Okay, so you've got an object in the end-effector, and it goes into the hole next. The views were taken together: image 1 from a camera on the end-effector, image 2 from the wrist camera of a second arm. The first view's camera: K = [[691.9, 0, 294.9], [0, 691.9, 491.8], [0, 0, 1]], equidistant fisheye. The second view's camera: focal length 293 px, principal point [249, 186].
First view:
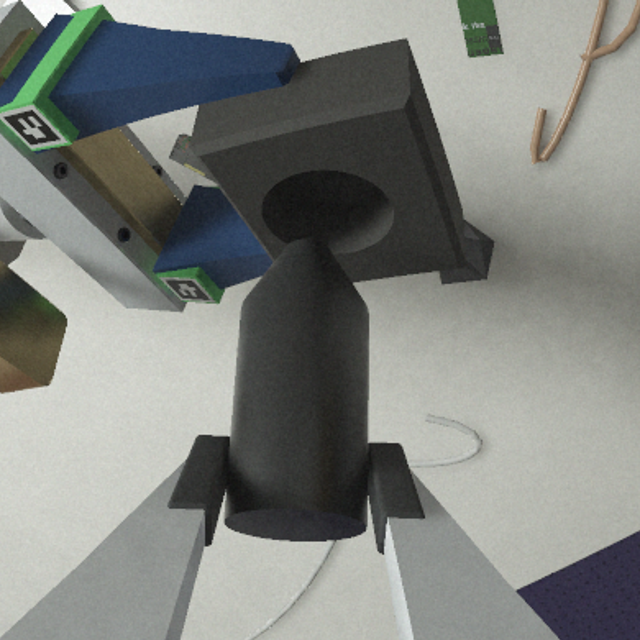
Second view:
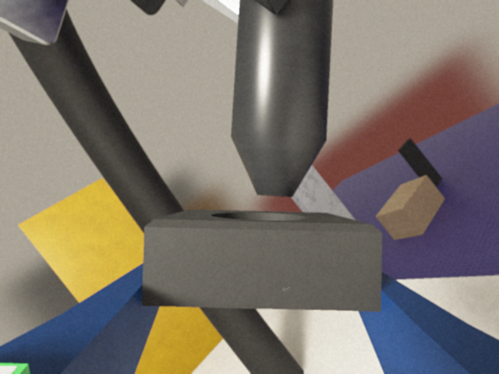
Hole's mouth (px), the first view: [327, 215]
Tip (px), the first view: [307, 252]
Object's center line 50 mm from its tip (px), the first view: [298, 447]
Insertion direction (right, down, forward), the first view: [0.07, -0.95, 0.30]
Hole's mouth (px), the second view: [258, 215]
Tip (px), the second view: [274, 196]
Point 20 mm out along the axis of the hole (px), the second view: [260, 155]
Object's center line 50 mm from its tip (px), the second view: [283, 36]
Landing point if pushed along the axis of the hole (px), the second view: [274, 217]
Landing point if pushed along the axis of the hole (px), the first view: [309, 230]

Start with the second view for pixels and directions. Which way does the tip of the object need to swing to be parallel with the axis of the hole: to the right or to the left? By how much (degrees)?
Right, 2.0 degrees

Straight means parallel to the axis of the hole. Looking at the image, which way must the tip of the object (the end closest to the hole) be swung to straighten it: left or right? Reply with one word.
right

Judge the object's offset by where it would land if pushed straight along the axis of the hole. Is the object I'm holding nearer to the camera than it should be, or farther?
It's nearer than it should be.

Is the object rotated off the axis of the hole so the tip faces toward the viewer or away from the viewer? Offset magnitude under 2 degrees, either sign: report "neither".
neither
